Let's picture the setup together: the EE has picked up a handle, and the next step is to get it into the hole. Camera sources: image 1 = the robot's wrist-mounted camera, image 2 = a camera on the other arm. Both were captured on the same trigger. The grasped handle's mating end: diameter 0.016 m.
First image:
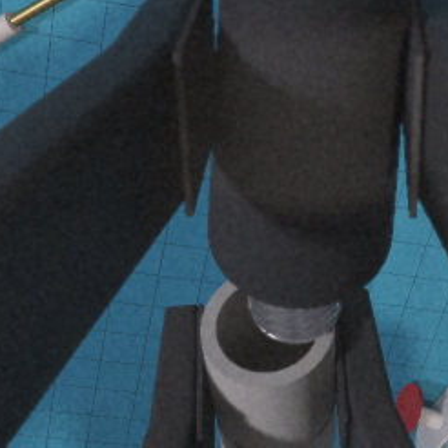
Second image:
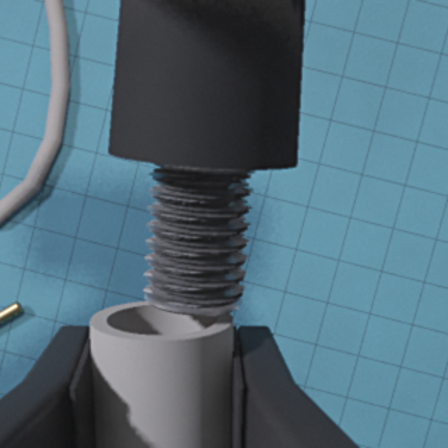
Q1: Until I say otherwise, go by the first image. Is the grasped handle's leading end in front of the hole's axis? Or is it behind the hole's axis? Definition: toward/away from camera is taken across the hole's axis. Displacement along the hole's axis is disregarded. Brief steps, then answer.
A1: The first image: tip at [296, 301], hole at [267, 323]
The second image: tip at [193, 301], hole at [162, 318]
Let g be the gap along the axis, d the offset away from the first image's camera, and s the offset to the right in the first image
s ≈ 4.9 mm
In the first image it looks 2.8 mm out along the axis: 0.51 g + 0.86 d - 0.03 s = 2.8
In the second image it looks 2.6 mm out along the axis: 0.96 g + 0.28 d - 0.01 s = 2.6
Solving: g = 2.1 mm, d = 2.2 mm
=> Behind
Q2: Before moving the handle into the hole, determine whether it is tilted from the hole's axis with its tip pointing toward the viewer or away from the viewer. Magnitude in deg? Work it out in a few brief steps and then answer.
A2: If it were straight, the handle would be seen about 32° from end-on
It's seen about 30° from end-on
Its back end leans 32 - 30 = 2° toward the viewer, so its tip points away from the viewer
=> Away, 2 degrees
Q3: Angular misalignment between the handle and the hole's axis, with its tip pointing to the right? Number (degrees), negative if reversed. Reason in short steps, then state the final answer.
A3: Tip at [296, 301]
50 mm back along its center line: [309, 100]
If it were straight, that would be at [283, 93]
The difference has a component of 25.2 px to the right
At about 7.69 px/mm, that's 25.2 / 7.69 = 3.3 mm
Its back end leans asin(3.3 / 50) = 4° that way, so its tip points to the left
=> -4
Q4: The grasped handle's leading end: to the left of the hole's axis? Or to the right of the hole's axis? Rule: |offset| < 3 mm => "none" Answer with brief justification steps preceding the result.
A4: Tip at [296, 301], hole at [267, 323]
Gap along the axis ≈ 2.1 mm
Pushed straight in, it lands at [296, 308]
Its miss has a component of 29.7 px to the right
Scale that way ≈ 6.08 px/mm
Offset = 29.7 / 6.08 = 4.9 mm
=> Right
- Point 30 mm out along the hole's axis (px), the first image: [256, 213]
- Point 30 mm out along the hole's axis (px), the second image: [158, 116]
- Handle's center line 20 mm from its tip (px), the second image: [201, 171]
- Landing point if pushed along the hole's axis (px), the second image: [193, 314]
